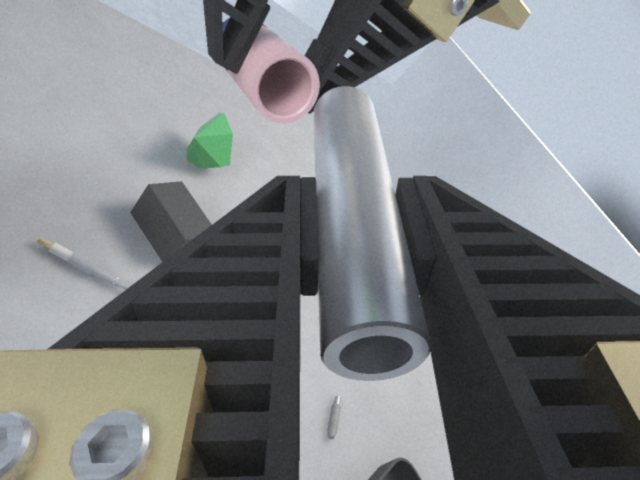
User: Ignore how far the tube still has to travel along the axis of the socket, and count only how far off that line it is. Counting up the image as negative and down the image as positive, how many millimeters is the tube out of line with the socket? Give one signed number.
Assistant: -0.8 mm
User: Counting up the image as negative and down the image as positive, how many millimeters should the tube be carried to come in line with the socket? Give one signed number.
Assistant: +0.8 mm
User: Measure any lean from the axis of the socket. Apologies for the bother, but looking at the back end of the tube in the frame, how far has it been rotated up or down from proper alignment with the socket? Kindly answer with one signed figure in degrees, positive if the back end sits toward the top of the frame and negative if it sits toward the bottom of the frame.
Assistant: -4.4°
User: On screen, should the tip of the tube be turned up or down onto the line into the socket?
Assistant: down
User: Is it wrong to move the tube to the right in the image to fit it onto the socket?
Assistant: Yes
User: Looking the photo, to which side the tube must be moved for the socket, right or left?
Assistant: Left
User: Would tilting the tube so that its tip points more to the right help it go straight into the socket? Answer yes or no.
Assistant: no
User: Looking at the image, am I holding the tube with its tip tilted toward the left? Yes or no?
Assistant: No
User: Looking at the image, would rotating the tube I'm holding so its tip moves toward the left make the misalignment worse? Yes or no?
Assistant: No
